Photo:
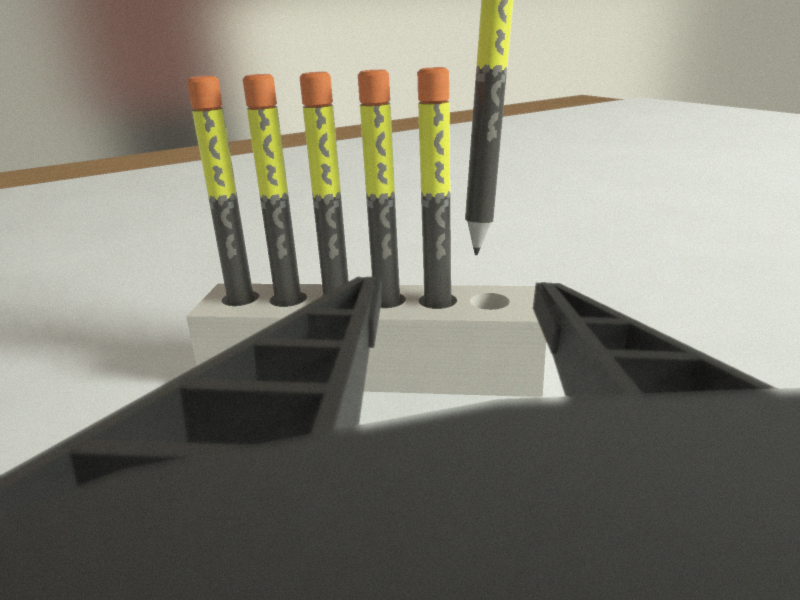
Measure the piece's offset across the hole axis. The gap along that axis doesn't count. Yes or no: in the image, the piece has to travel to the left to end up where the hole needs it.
No

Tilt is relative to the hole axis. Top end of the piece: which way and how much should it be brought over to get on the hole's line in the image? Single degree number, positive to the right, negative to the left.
-4°

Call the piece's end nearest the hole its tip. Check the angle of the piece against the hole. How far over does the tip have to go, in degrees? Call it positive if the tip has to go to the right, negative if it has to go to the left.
+4°

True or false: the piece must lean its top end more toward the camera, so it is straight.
True

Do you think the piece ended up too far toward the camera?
No

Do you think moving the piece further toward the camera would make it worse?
No

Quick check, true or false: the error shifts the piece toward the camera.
False
